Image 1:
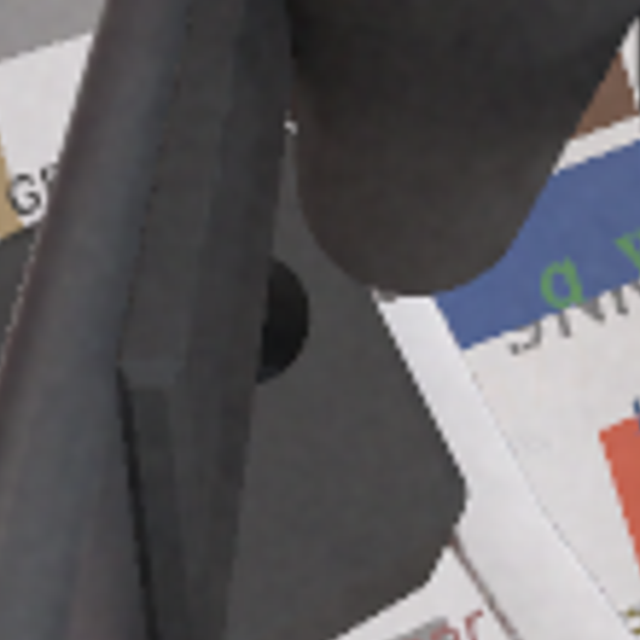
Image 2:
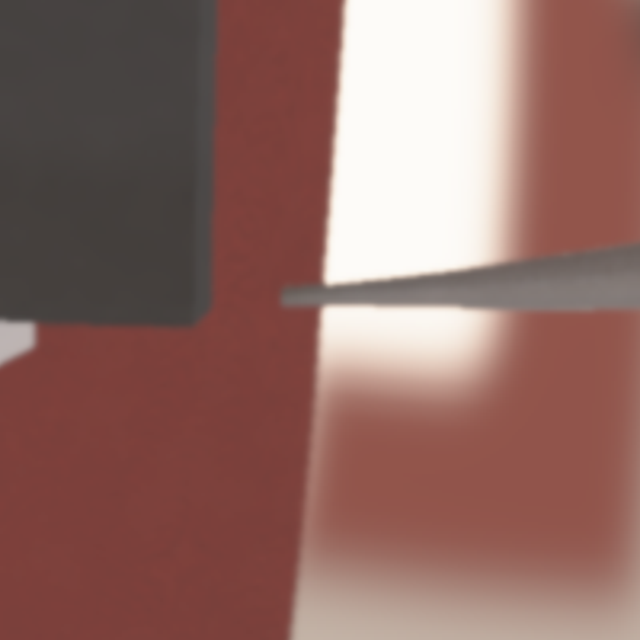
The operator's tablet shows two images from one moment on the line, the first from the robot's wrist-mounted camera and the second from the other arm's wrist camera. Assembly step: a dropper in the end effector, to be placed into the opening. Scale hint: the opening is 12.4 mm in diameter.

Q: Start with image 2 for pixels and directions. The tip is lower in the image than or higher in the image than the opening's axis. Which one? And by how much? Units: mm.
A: 12.6 mm lower
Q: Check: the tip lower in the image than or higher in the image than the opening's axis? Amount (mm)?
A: 12.6 mm lower
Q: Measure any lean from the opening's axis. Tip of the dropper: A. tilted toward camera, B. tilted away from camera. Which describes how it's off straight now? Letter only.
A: B
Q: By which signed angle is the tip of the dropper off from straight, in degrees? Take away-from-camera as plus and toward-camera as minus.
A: +5°
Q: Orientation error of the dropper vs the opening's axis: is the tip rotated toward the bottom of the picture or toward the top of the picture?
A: down
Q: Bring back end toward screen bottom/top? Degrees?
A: Toward screen bottom, 2°
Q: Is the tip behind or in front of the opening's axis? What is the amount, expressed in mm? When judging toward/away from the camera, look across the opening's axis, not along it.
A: 4.4 mm in front
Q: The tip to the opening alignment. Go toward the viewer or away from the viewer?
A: away
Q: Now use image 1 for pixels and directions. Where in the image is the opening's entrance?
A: (245, 317)
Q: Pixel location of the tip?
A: (388, 292)
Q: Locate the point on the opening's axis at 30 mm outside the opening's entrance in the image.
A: (232, 234)
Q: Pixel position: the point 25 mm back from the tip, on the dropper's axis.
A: (398, 248)
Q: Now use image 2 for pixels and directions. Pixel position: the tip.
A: (281, 296)
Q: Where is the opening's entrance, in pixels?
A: (205, 183)
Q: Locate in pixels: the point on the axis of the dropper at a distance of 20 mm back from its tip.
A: (459, 288)
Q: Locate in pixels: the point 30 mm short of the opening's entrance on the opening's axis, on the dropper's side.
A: (456, 186)
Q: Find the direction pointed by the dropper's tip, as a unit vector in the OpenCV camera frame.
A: [-1.00, 0.02, -0.02]
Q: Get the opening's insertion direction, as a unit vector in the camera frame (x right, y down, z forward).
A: [-0.99, -0.02, -0.10]
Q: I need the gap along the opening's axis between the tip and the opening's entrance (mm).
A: 8.4
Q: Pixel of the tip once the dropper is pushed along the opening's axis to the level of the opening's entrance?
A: (205, 295)
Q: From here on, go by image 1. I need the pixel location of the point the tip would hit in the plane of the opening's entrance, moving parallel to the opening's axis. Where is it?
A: (385, 313)
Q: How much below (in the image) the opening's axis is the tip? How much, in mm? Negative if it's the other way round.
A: -0.6
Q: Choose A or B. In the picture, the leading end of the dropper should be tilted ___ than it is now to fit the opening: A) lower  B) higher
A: A
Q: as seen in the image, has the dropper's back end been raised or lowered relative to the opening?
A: it's been lowered.
